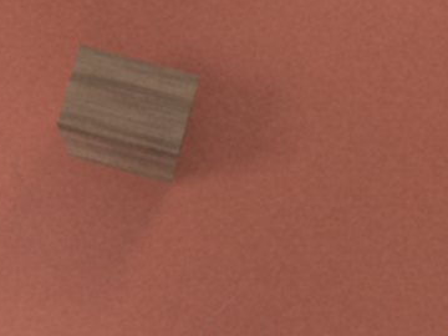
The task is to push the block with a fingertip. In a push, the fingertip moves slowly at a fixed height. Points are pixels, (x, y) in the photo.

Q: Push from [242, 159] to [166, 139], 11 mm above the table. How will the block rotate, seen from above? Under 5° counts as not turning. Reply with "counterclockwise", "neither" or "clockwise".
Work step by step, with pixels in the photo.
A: In the photo, it goes mostly left.
The center of mass is at [129, 119]. Projected to the push's height, it's at [129, 129].
The push's line passes through the center of mass.
Pushing left, through the center of mass, slides it with almost no turn.
Answer: neither
